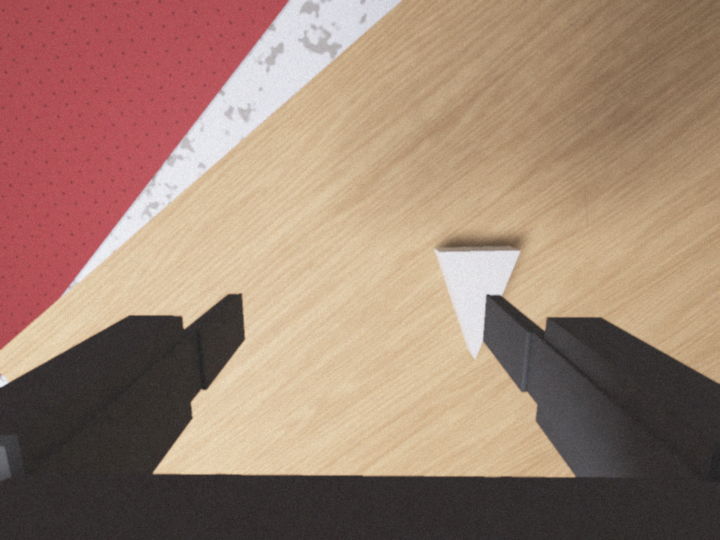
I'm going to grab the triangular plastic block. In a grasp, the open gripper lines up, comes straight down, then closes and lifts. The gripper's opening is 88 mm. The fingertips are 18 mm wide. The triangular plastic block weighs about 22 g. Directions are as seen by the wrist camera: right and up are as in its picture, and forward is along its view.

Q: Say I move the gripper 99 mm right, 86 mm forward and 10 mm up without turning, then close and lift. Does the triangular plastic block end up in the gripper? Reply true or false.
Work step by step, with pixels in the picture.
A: Open fingertips: (456, 282) and (606, 282)
Their height above the table: 10 mm
Way in: a finger hits the triangular plastic block at (455, 299).
Answer: false
